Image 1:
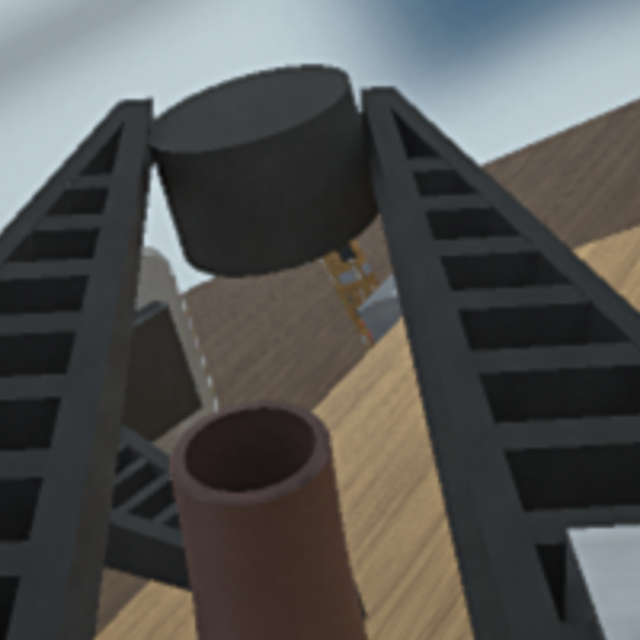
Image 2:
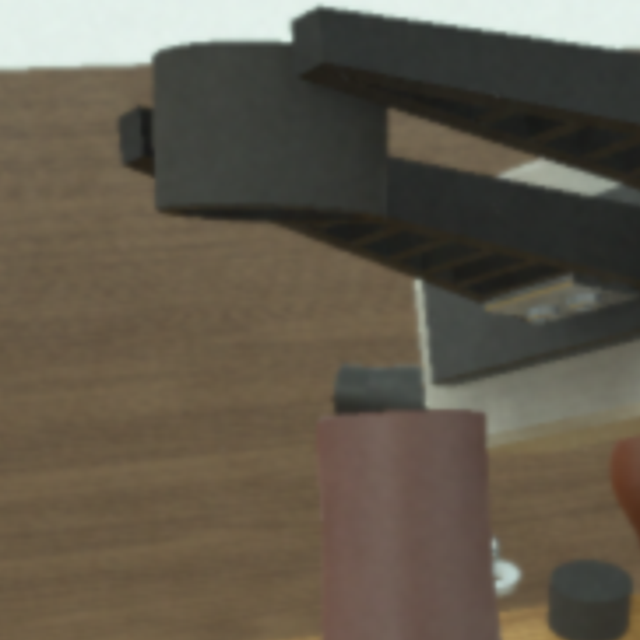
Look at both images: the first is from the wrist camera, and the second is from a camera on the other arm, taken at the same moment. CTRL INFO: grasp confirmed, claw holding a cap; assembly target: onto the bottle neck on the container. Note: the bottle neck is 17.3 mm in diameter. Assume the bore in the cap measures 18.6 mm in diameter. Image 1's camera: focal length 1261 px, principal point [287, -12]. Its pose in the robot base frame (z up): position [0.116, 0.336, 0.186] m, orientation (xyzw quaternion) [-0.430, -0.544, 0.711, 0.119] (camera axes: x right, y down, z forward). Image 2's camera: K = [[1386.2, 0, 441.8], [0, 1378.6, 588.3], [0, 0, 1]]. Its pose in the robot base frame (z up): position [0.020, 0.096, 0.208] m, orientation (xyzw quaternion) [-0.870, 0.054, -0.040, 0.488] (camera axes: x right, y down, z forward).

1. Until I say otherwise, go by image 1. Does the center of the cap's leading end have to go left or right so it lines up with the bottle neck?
Left

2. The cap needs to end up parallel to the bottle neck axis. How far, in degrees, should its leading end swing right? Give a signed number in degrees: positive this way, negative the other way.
-7

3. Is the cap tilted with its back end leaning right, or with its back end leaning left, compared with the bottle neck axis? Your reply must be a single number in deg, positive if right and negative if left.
-7

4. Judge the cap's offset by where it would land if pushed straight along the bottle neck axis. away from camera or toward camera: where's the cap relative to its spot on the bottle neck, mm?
away from camera, 9.5 mm

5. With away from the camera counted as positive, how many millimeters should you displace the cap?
-9.5 mm

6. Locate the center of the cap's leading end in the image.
[283, 225]

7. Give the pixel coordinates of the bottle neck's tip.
[249, 447]

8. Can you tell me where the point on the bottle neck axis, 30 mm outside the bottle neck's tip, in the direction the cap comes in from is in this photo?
[207, 190]

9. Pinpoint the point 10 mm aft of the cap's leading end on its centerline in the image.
[258, 142]

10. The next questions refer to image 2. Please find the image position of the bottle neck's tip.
[400, 415]

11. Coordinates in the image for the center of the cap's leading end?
[272, 215]

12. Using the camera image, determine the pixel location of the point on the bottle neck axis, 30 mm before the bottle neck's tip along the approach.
[386, 115]

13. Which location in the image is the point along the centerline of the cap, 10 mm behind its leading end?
[271, 110]

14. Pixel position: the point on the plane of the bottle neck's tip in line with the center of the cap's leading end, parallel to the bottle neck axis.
[283, 419]

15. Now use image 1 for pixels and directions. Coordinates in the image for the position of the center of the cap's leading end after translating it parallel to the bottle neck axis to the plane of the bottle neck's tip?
[306, 385]

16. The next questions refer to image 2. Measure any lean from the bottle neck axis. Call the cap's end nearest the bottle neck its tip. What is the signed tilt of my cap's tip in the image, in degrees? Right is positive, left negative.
-3°

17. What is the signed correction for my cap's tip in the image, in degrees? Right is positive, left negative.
3°

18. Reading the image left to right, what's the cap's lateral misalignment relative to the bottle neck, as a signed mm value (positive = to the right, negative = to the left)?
-11.8 mm

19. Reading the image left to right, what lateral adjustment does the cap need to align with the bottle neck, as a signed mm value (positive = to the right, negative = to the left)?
+11.8 mm
